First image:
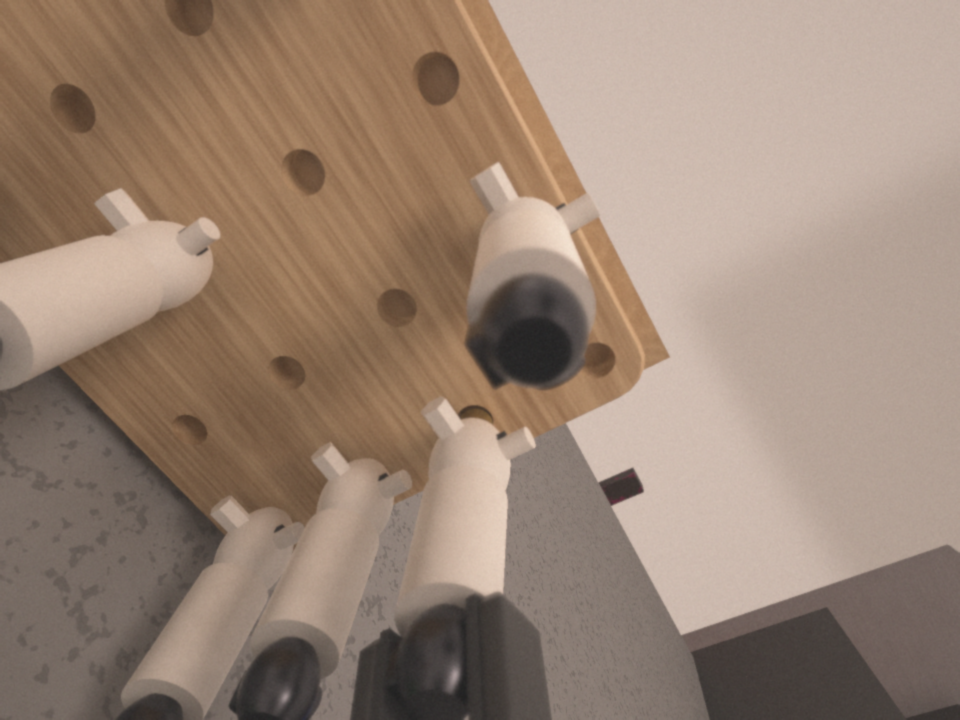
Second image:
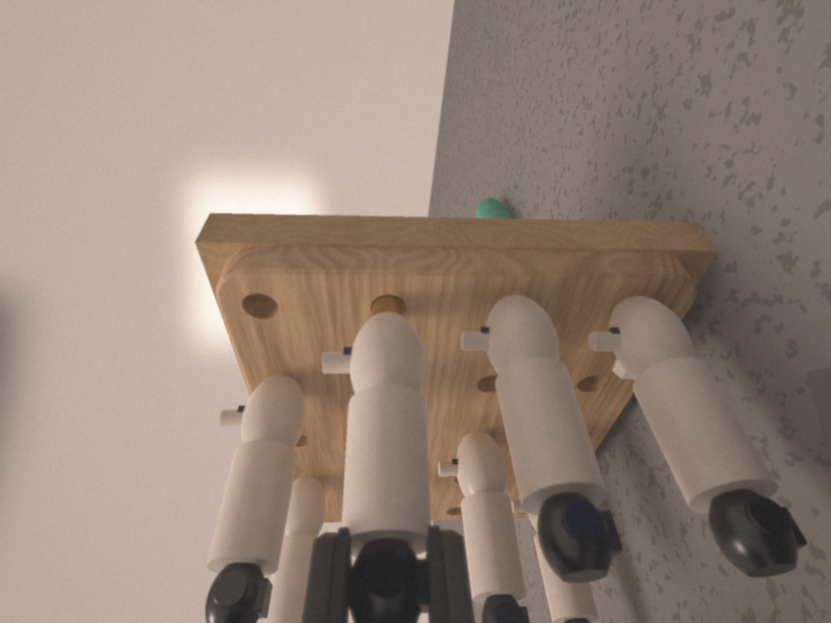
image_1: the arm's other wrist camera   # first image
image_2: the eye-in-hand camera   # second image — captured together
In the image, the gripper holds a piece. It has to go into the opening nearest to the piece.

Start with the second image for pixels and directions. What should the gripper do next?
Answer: It's lined up and straight, so push it straight in.
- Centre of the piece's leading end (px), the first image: (476, 422)
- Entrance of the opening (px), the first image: (474, 421)
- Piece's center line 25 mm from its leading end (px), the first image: (467, 483)
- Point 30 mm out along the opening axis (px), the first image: (464, 498)
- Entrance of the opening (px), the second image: (388, 307)
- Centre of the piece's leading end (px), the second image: (388, 307)
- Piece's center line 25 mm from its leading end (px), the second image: (387, 385)
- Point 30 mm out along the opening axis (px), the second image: (387, 403)
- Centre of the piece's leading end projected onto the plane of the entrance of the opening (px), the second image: (388, 306)
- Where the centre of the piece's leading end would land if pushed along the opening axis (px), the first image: (476, 422)
